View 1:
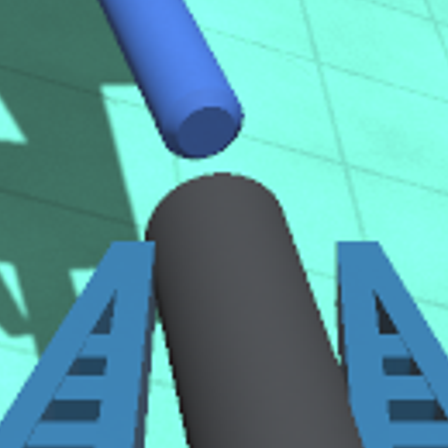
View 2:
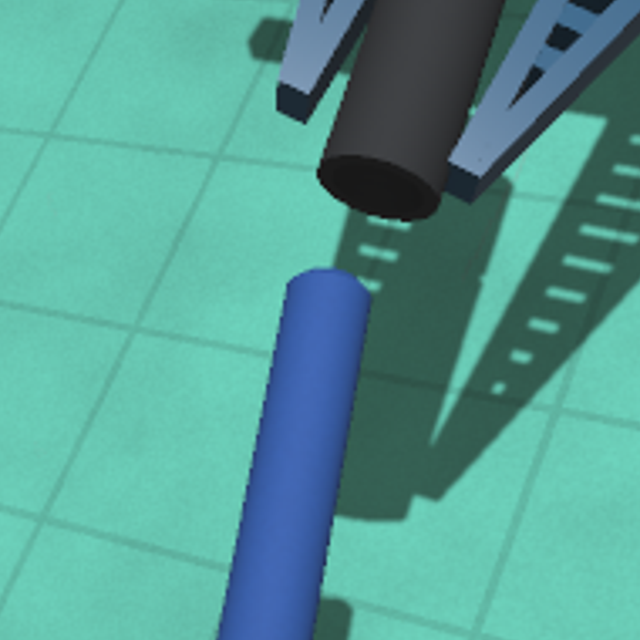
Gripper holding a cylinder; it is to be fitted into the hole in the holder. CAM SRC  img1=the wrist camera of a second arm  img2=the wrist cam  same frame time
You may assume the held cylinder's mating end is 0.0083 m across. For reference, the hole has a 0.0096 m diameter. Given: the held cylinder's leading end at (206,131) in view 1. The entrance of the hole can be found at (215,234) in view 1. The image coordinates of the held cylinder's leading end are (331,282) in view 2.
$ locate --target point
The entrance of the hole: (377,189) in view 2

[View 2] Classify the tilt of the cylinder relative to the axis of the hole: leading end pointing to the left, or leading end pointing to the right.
left
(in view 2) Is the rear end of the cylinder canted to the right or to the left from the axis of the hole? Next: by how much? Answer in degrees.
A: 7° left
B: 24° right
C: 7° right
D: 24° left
C
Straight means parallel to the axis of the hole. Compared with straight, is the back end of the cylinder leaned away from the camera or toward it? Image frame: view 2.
Toward the camera
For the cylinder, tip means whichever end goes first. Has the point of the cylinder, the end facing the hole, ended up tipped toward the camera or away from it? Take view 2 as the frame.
Away from it
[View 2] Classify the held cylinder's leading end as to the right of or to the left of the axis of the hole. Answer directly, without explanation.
left
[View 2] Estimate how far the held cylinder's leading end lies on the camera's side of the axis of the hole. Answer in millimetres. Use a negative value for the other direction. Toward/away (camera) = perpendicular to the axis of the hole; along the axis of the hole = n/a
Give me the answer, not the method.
3
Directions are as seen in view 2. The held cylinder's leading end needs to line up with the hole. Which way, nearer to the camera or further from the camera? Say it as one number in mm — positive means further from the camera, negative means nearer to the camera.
3
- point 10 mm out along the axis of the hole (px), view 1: (198,176)
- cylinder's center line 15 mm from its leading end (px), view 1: (164,49)
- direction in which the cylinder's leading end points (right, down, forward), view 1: [0.31, 0.48, -0.82]
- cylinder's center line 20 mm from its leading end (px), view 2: (295,471)
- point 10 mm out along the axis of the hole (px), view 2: (347,276)
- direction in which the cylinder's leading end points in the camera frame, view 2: [0.20, -0.90, 0.40]
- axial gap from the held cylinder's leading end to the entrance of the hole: 12 mm
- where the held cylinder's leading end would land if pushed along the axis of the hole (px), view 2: (369,171)
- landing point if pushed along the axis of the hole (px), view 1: (228,201)
